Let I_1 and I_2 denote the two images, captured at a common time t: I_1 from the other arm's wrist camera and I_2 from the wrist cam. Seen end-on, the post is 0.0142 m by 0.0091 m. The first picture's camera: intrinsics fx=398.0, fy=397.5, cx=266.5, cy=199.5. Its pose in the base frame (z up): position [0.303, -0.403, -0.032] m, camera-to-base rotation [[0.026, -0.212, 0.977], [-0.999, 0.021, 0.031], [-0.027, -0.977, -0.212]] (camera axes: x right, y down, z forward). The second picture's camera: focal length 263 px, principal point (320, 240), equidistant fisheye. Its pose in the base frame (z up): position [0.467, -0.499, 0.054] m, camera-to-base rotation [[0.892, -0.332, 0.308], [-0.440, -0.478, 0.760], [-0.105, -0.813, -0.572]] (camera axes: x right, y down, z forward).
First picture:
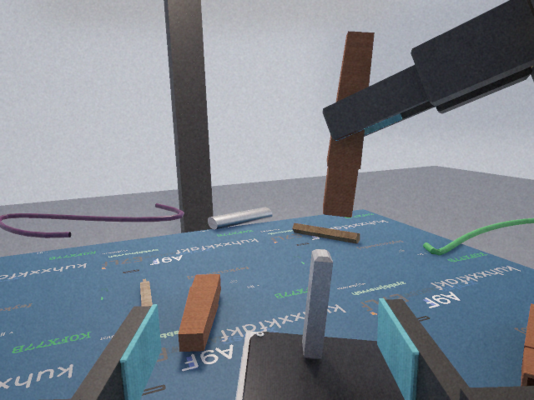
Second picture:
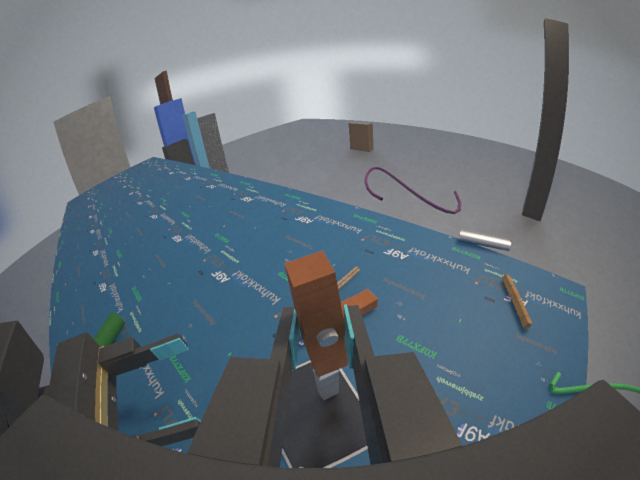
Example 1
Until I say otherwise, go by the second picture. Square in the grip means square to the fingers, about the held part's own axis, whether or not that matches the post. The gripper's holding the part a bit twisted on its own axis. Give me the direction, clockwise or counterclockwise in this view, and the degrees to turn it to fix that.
Clockwise, 20°
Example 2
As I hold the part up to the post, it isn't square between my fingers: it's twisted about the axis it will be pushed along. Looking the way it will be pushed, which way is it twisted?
Counterclockwise
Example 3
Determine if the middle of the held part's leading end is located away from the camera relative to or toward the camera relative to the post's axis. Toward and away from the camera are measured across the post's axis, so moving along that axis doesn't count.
toward
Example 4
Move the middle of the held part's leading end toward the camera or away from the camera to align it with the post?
away
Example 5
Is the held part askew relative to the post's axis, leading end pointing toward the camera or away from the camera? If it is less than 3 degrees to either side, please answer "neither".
neither
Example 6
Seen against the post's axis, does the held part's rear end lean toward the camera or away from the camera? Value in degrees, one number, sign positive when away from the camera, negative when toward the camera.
-1
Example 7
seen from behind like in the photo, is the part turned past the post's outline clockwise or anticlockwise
clockwise
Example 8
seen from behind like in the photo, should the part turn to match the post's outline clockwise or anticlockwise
anticlockwise
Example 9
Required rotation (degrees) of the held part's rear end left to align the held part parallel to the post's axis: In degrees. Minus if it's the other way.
-3
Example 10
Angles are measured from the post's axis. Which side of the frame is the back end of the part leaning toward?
Left
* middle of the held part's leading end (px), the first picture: (336, 210)
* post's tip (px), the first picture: (322, 252)
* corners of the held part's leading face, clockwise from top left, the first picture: (322, 204), (349, 207), (351, 218), (322, 214)
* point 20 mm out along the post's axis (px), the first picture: (327, 213)
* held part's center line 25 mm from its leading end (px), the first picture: (343, 159)
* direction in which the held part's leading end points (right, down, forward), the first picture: [-0.08, 0.96, 0.27]
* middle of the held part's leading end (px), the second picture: (328, 361)
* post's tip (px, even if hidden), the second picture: (325, 369)
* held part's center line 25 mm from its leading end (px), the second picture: (324, 343)
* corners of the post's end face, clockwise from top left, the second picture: (316, 369), (331, 362), (334, 368), (320, 375)
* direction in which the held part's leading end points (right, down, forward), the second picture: [0.10, 0.74, 0.67]
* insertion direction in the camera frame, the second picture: [0.06, 0.76, 0.65]
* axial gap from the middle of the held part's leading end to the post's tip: 22 mm
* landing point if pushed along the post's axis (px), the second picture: (329, 374)
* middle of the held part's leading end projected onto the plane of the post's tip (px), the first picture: (331, 253)
